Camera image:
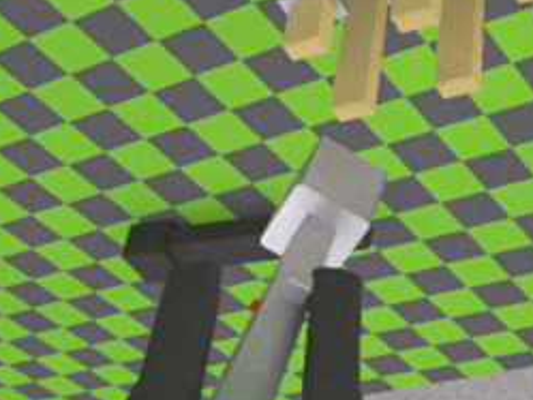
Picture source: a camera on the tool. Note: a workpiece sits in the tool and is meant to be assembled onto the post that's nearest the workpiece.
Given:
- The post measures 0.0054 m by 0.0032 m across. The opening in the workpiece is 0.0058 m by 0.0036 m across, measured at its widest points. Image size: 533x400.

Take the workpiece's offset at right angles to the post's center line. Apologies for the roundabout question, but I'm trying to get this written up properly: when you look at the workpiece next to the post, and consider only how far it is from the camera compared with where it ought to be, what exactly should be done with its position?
Move it farther from the camera

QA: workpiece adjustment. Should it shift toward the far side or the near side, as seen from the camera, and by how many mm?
Far side, 1 mm

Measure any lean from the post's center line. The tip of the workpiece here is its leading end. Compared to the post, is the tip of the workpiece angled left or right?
Right.

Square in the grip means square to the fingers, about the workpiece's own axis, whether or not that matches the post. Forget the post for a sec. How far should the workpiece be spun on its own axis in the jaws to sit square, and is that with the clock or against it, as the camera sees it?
25 degrees against the clock

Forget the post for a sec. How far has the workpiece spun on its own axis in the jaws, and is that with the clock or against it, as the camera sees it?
25 degrees with the clock

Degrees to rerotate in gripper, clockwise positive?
-25°

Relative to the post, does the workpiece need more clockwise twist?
Yes.

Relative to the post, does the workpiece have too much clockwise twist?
No.

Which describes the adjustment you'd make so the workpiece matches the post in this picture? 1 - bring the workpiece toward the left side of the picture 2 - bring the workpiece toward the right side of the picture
2

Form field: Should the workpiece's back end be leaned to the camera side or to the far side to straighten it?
The back end should be leaned 14° to the far side.

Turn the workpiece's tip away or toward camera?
toward

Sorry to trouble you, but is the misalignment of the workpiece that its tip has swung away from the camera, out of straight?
Yes
